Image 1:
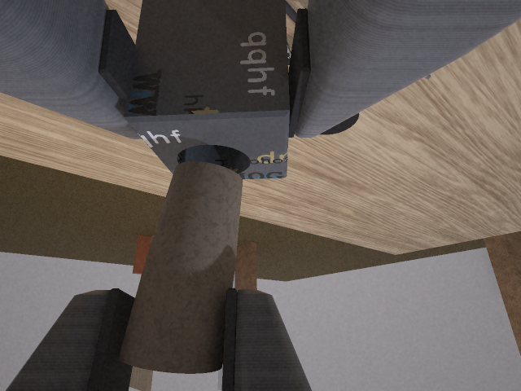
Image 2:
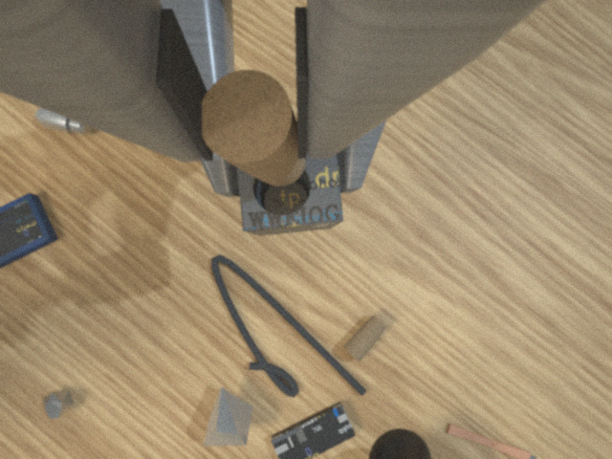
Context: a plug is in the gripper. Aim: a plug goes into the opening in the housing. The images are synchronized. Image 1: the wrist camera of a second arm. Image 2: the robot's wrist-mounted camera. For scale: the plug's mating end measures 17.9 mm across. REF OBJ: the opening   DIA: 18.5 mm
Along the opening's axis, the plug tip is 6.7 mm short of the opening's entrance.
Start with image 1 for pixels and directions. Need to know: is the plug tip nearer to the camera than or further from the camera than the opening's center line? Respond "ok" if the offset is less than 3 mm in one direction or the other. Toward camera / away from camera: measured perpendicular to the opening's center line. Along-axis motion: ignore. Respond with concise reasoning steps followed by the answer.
Tip at [209, 176], opening at [214, 162]
Gap along the axis ≈ 6.7 mm
Pushed straight in, it lands at [210, 150]
Its miss has a component of 11.8 px nearer to the camera
Scale that way ≈ 1.8 px/mm
Offset = 11.8 / 1.8 = 6.6 mm
Answer: nearer
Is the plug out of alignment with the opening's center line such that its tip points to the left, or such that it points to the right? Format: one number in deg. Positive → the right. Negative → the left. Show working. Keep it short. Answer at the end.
Tip at [209, 176]
30 mm back along its center line: [181, 317]
If it were straight, that would be at [201, 318]
The difference has a component of 20.9 px to the left
At about 5.22 px/mm, that's 20.9 / 5.22 = 4.0 mm
Its rear end leans asin(4.0 / 30) = 8° that way, so its tip points to the right
Answer: 8
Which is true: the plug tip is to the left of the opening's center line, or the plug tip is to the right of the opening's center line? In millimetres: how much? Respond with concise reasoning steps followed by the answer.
Tip at [209, 176], opening at [214, 162]
Gap along the axis ≈ 6.7 mm
Pushed straight in, it lands at [210, 150]
Its miss has a component of 4.2 px to the left
Scale that way ≈ 4.14 px/mm
Offset = 4.2 / 4.14 = 1.0 mm
Answer: left, 1.0 mm
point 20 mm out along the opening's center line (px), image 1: [210, 240]
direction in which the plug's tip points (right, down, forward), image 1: [0.13, -0.94, 0.33]
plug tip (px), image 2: [280, 160]
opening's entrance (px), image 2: [281, 186]
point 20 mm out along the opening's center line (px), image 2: [278, 173]
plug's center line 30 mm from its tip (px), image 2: [254, 128]
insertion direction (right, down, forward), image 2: [-0.02, 0.05, 1.00]
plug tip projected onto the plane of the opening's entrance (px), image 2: [281, 165]
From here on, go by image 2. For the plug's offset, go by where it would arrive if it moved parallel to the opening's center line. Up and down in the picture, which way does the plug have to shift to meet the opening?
Down
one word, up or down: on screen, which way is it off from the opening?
up
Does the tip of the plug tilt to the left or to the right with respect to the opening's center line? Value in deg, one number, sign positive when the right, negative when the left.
8
